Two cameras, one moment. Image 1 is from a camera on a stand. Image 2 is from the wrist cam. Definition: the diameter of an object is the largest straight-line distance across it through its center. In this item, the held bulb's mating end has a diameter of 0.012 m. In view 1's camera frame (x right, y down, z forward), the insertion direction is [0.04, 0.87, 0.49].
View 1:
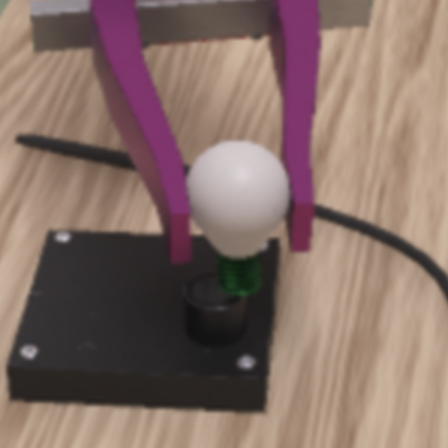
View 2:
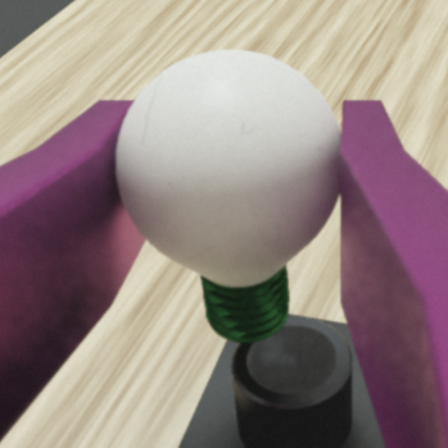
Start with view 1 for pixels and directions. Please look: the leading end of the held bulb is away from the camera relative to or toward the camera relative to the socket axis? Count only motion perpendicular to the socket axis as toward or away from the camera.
Toward

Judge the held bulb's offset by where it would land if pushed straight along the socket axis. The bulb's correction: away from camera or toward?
Away from the camera.

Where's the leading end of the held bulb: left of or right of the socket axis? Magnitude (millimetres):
Right, 6.7 mm

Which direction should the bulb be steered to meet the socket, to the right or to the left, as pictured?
It should be steered to the left.

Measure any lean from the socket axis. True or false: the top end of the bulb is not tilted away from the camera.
False

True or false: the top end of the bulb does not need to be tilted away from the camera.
True
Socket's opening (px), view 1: (214, 290)
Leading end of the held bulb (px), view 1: (239, 285)
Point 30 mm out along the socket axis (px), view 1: (212, 196)
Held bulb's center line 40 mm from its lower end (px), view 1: (236, 150)
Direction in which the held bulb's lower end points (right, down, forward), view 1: [0.05, 0.91, 0.41]
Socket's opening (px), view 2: (291, 358)
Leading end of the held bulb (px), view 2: (248, 311)
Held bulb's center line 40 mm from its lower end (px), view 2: (222, 81)
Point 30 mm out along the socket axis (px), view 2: (283, 187)
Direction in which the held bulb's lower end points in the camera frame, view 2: [0.00, 0.77, 0.64]
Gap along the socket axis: 4.3 mm
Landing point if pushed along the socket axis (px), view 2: (250, 333)
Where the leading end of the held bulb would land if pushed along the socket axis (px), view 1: (240, 298)
